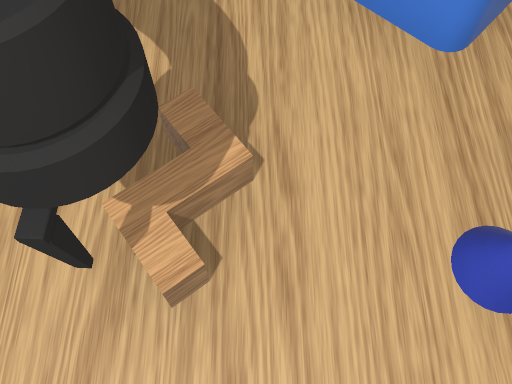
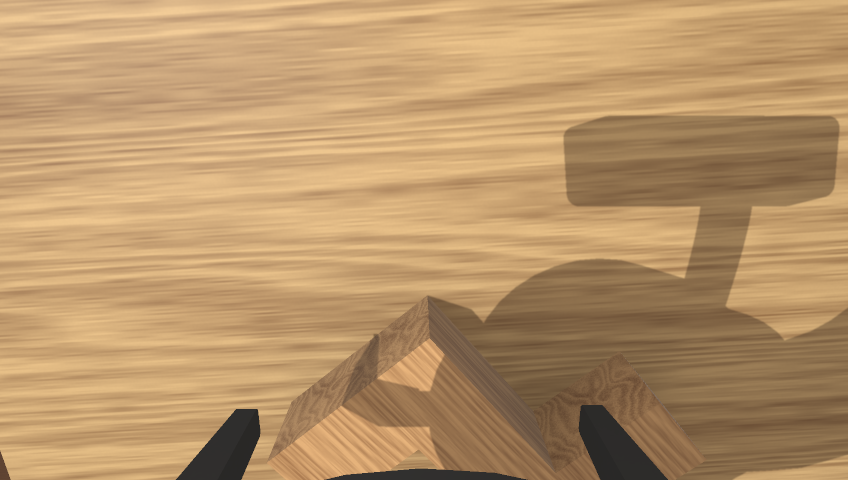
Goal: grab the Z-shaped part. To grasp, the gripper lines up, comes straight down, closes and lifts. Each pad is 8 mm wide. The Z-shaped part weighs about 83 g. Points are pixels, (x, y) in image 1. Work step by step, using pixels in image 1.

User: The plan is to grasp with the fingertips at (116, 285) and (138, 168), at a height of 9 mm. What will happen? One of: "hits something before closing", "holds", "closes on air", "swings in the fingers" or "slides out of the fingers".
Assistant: Way in: clear.
The fingers overlap it by 22 mm from their tips.
They meet a corner or a slope.
That's too steep for friction to hold.
Answer: slides out of the fingers
